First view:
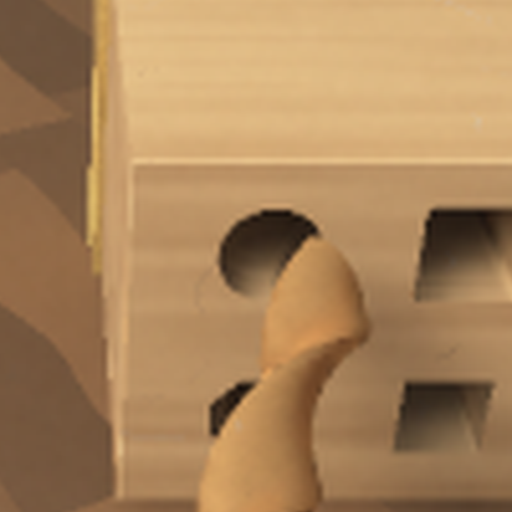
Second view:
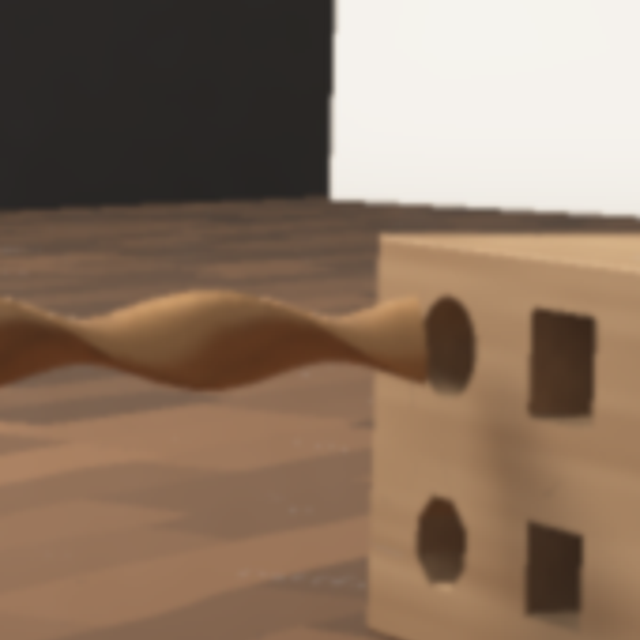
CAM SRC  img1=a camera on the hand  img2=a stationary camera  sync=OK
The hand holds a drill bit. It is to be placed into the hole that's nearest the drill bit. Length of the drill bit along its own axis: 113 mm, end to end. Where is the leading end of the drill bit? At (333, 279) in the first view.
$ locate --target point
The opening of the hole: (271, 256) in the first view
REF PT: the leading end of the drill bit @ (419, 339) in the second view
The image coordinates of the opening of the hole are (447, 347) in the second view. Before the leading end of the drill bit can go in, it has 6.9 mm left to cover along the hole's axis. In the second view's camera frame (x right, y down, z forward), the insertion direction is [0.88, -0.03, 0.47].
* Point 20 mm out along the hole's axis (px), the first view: (294, 366)
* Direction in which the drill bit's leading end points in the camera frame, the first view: [0.31, -0.63, 0.71]
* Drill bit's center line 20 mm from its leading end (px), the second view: (231, 341)
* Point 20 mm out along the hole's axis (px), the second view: (285, 351)
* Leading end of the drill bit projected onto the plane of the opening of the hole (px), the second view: (475, 338)
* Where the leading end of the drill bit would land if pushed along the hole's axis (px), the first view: (323, 243)

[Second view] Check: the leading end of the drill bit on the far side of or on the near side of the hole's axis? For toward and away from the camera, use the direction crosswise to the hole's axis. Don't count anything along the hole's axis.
Near side

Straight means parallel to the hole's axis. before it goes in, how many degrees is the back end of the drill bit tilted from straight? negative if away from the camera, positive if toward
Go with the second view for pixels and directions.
-18°

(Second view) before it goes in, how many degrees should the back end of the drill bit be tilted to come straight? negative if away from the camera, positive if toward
+18°

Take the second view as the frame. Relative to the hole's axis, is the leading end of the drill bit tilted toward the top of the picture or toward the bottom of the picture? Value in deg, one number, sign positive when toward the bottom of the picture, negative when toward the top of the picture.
1
